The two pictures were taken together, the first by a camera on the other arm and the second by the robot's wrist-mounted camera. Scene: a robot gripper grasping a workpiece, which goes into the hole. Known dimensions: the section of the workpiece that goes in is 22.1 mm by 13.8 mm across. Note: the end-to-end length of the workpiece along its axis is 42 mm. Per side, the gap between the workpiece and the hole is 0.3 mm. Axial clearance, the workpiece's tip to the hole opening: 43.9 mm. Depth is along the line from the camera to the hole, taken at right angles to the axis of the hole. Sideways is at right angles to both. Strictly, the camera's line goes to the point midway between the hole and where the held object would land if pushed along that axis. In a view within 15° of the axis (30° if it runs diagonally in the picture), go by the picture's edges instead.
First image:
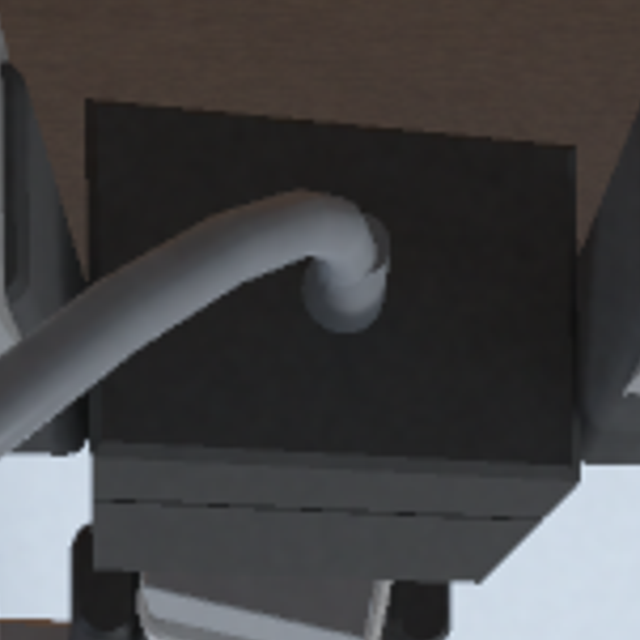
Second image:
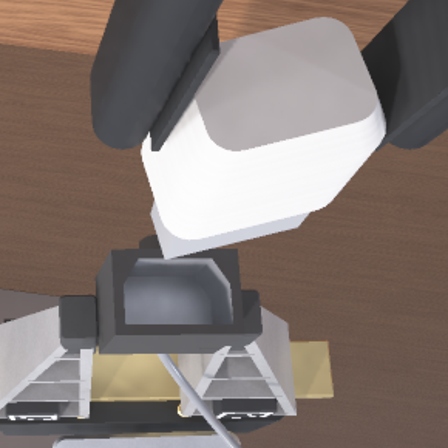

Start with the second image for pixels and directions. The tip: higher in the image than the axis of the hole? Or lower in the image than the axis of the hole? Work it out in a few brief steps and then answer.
Tip at (217, 205), hole at (177, 291)
Gap along the axis ≈ 43.9 mm
Pushed straight in, it lands at (161, 272)
Its miss has a component of 18.6 px up in the image
Scale that way ≈ 4.54 px/mm
Offset = 18.6 / 4.54 = 4.1 mm
Answer: higher
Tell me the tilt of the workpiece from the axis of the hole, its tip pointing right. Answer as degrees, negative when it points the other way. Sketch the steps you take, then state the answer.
Tip at (217, 205)
30 mm back along its center line: (258, 126)
If it were straight, that would be at (280, 132)
The difference has a component of 20.8 px left
At about 7.57 px/mm, that's 20.8 / 7.57 = 2.7 mm
Its back end leans asin(2.7 / 30) = 5° that way, so its tip points right
Answer: 5
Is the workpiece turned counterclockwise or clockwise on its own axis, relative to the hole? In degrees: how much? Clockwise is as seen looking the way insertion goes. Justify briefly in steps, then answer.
Across its tip, its midline runs from (152, 221) to (283, 189)
Matched to the hole, that would run from (150, 208) to (286, 203)
So it's rolled about 13° counterclockwise
Answer: counterclockwise, 13°
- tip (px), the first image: (269, 544)
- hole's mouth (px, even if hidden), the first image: (289, 440)
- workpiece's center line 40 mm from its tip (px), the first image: (266, 618)
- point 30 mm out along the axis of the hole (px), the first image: (251, 549)
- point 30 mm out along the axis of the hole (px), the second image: (215, 252)
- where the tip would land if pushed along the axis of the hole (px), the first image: (332, 384)
